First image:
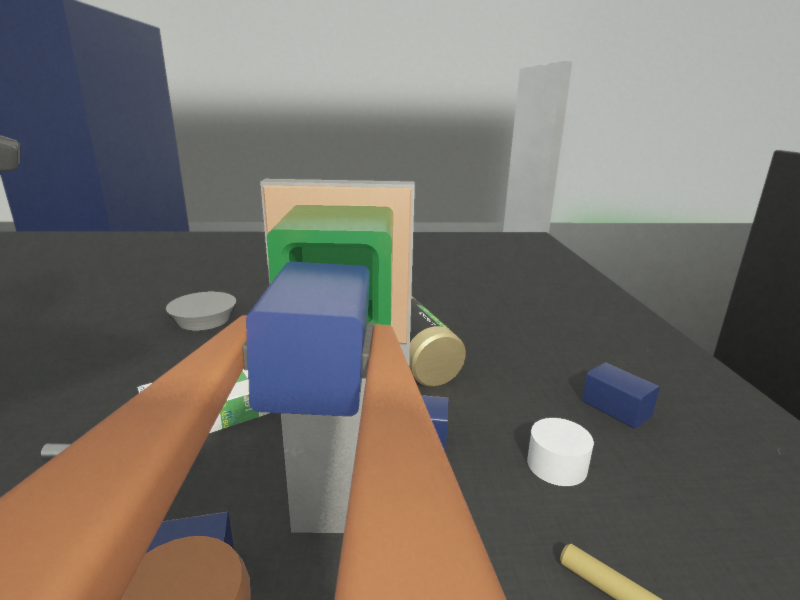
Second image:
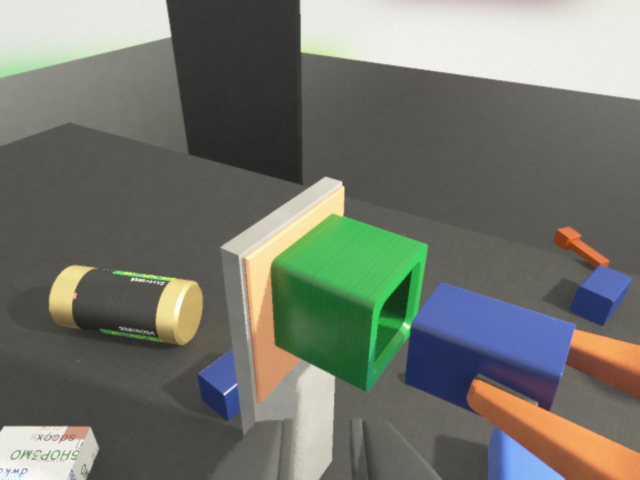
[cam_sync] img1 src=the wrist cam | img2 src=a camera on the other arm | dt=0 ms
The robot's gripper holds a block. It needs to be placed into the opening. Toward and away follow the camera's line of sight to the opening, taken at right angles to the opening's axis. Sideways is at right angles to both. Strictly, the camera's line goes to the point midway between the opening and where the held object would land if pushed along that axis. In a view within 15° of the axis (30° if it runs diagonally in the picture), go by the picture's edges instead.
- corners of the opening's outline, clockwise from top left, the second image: (418, 265), (410, 324), (375, 371), (382, 309)
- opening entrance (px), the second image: (397, 317)
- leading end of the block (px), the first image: (326, 304)
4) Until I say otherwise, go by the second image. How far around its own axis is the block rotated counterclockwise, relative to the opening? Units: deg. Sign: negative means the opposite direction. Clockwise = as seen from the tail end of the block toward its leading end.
-3
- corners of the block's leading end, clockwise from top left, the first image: (283, 260), (370, 266), (366, 344), (284, 340)
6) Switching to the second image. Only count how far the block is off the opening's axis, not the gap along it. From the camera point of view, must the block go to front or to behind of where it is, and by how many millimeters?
To front, 0.6 mm
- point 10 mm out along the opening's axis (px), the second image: (426, 329)
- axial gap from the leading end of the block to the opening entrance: 9.1 mm
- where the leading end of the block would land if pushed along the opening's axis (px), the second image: (396, 320)
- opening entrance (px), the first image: (331, 289)
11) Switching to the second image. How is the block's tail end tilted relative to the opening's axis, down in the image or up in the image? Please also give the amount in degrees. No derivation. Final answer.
up, 3 deg
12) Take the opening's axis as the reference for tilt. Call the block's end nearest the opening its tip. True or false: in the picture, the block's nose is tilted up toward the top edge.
False
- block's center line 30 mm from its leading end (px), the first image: (310, 348)
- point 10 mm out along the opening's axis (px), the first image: (326, 301)
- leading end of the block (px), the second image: (423, 332)
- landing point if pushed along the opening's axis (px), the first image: (330, 292)
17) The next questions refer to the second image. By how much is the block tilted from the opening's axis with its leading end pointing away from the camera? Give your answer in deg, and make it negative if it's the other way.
+1
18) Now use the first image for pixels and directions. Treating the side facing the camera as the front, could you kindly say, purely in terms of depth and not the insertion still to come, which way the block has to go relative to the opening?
Toward the front
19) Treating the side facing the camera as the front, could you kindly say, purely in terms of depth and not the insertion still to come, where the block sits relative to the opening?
Behind it
